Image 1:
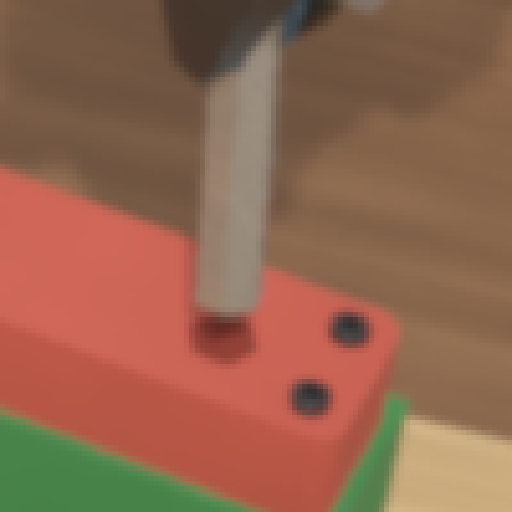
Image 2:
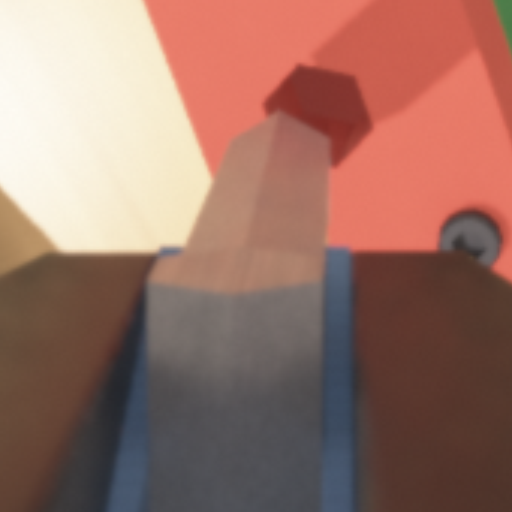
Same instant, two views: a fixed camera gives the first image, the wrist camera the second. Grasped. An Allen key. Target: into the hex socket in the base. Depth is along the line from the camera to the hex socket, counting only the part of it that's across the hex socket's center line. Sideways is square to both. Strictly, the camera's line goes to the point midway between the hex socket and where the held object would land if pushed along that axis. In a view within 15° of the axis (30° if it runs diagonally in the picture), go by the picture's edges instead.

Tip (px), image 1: [228, 301]
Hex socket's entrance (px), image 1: [222, 338]
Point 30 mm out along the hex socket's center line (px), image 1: [253, 156]
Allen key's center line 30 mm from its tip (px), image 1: [244, 75]
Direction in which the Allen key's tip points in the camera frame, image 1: [0.02, 0.85, 0.52]
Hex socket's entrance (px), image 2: [317, 116]
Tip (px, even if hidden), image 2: [280, 166]
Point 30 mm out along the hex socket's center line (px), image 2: [234, 289]
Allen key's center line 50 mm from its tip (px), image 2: [235, 379]
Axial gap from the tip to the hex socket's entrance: 8.1 mm
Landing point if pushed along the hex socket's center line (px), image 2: [299, 127]
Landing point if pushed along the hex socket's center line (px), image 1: [220, 348]
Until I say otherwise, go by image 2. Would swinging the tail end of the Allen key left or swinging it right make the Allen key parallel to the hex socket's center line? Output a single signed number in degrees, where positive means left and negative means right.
3
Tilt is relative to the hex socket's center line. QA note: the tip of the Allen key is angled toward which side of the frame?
Left
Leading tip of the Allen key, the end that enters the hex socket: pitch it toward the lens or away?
Toward the lens
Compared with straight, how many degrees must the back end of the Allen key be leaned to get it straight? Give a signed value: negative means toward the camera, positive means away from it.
+14°
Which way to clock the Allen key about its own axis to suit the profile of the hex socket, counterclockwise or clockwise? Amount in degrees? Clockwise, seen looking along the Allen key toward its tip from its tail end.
Counterclockwise, 19 degrees
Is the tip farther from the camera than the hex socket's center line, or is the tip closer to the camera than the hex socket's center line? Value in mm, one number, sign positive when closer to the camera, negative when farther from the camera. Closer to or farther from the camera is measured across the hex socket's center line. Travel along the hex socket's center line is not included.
-1.5
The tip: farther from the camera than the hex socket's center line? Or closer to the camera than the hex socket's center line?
Farther
